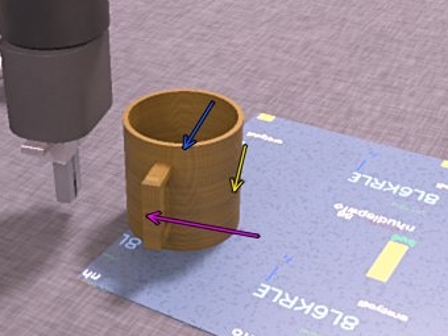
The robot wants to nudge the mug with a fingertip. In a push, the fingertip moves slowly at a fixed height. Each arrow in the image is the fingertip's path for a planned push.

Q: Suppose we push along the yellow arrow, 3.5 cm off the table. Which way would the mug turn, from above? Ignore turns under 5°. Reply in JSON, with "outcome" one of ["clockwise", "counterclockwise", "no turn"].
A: {"outcome": "clockwise"}
